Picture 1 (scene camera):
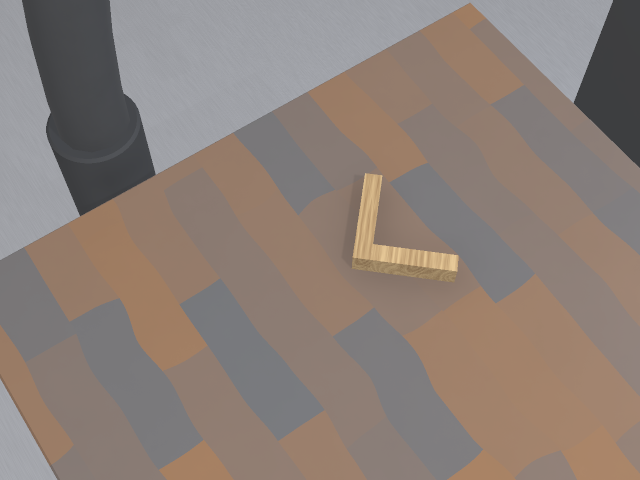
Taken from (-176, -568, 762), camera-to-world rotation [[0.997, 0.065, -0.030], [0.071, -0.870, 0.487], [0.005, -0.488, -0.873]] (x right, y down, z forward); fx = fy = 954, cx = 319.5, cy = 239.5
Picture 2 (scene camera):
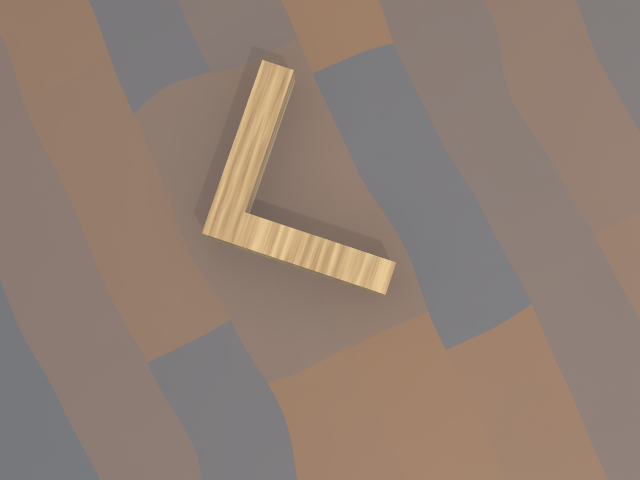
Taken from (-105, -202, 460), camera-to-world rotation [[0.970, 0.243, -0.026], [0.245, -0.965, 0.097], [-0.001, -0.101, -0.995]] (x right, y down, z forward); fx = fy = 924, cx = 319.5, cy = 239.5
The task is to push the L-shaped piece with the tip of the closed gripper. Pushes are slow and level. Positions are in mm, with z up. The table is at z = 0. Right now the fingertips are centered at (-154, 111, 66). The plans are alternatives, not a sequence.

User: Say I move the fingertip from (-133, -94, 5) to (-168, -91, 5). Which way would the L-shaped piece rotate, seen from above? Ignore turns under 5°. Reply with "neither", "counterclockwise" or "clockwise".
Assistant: counterclockwise

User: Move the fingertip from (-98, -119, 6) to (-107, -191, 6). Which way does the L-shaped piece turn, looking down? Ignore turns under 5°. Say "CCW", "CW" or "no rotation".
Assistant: CW
